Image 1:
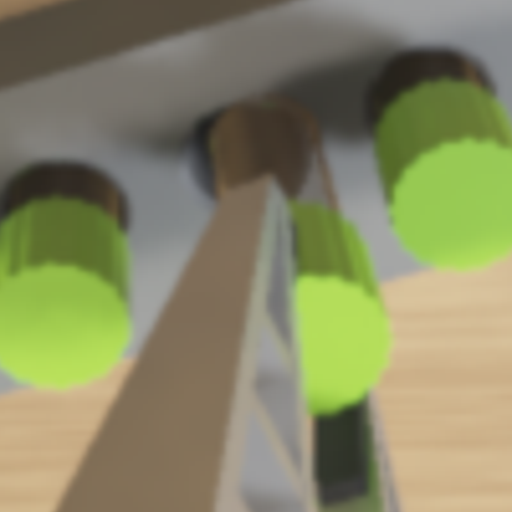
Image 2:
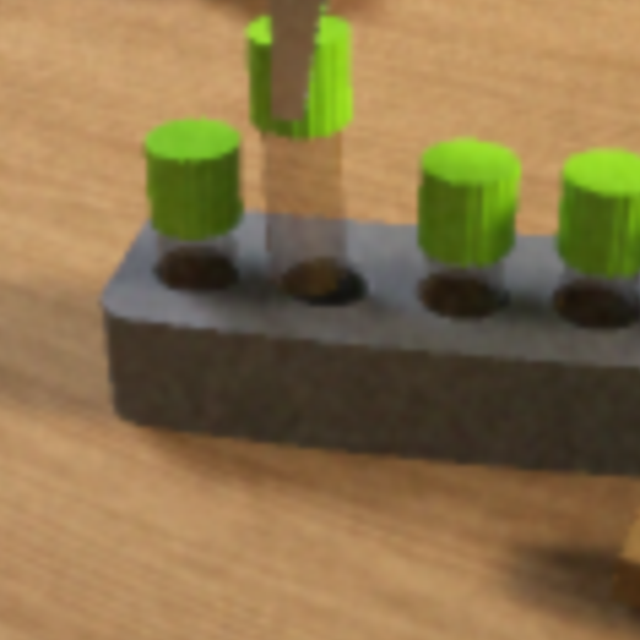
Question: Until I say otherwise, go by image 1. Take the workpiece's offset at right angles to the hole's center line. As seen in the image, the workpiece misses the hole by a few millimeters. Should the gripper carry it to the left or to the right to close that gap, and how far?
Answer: To the left, 2.6 mm
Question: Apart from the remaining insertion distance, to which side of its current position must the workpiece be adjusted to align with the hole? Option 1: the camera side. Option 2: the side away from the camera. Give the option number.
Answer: 2
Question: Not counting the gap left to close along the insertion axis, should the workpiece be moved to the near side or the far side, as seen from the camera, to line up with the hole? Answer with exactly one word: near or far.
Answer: far
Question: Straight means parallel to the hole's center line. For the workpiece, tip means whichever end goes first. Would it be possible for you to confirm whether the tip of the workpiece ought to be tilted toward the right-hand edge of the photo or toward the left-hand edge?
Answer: It ought to be tilted toward the right-hand edge.
